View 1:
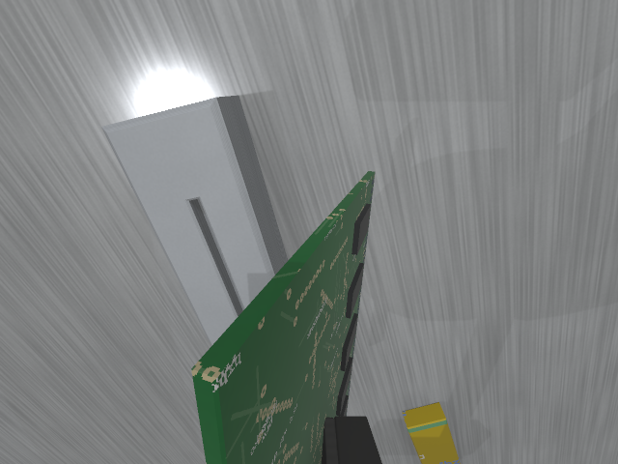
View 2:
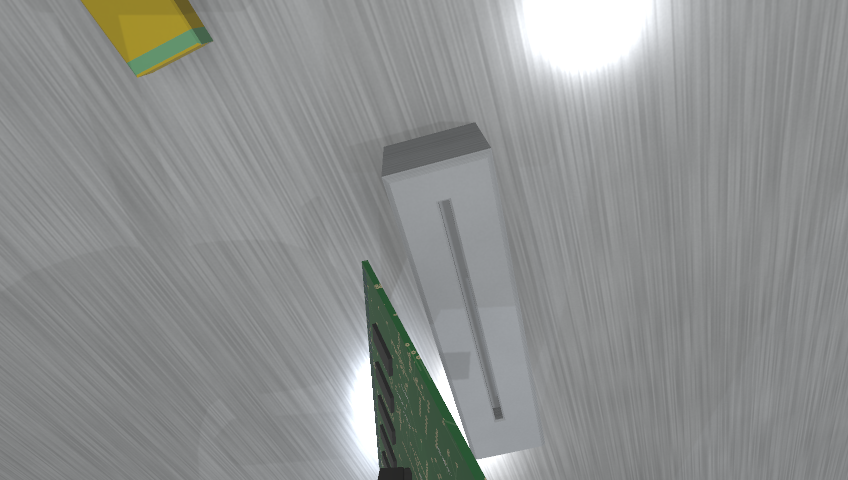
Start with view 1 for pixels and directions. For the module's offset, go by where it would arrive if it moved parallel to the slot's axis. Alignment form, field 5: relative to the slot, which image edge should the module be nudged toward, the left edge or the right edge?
Left edge

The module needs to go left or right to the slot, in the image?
Left

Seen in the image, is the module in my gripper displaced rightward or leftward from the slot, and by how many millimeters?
Rightward, 34 mm

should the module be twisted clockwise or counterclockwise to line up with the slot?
counterclockwise

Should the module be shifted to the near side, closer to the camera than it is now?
No

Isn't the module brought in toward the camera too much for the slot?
Yes

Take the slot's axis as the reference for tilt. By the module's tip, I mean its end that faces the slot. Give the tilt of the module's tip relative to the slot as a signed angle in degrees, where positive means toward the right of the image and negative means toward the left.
+19.8°

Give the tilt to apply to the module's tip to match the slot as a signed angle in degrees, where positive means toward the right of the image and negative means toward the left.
-19.8°

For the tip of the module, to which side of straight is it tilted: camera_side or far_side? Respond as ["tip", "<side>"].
["tip", "far_side"]

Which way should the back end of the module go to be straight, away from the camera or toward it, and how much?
Away from the camera, 2.9 degrees.
